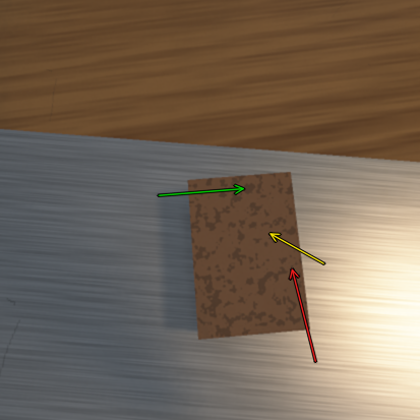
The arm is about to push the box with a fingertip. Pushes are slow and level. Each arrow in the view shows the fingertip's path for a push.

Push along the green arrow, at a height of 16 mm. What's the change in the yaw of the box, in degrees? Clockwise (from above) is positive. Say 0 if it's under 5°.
36
